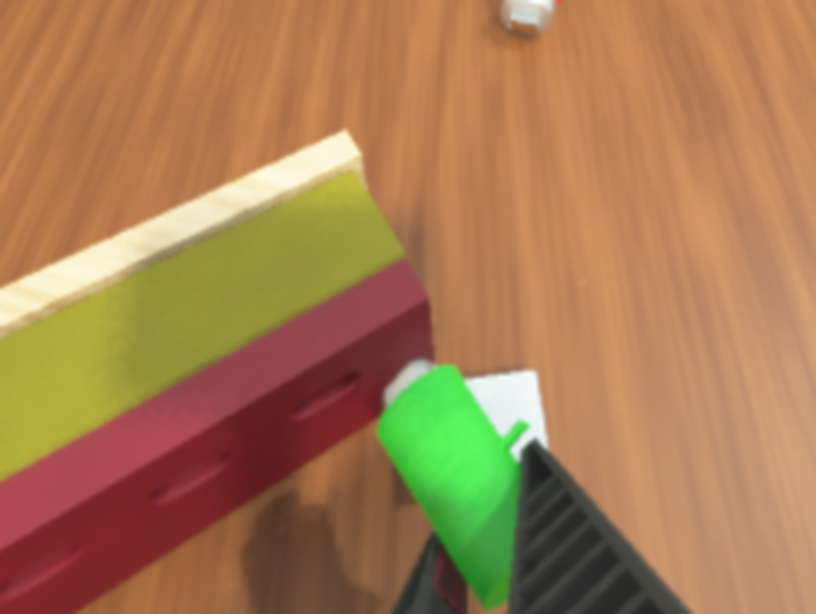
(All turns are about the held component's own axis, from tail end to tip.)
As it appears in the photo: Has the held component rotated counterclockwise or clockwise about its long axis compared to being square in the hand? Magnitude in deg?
0 degrees
